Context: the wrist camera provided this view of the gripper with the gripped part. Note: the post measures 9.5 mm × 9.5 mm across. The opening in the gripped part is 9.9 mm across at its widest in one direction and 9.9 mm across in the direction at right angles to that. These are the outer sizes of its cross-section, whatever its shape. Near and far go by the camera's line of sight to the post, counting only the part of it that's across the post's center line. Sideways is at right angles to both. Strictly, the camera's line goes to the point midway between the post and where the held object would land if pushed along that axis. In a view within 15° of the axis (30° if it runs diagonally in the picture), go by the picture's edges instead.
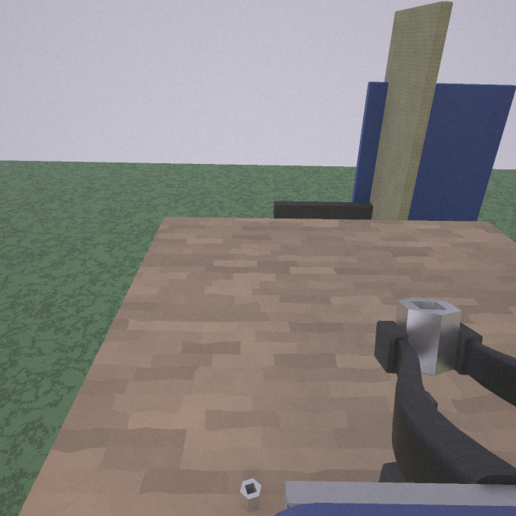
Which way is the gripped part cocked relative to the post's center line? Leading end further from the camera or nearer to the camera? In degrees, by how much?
1° further
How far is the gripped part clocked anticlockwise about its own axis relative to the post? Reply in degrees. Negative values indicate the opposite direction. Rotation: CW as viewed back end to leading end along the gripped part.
1
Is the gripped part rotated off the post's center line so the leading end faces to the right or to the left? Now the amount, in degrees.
1° left
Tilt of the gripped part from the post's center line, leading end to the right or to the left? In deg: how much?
1° left
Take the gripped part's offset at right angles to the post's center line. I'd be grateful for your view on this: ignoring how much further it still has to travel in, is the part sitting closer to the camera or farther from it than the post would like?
farther
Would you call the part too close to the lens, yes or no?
No
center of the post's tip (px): (420, 397)
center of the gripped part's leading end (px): (421, 362)
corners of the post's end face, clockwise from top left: (403, 390), (427, 391), (438, 404), (412, 403)
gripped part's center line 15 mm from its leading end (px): (426, 325)
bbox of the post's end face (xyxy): [403, 390, 438, 404]
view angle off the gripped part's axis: 67°
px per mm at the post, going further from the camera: 1.2
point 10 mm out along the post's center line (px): (422, 372)
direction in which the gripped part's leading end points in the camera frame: [-0.03, 0.98, 0.18]
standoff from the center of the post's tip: 11.1 mm
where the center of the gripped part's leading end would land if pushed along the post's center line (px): (419, 389)
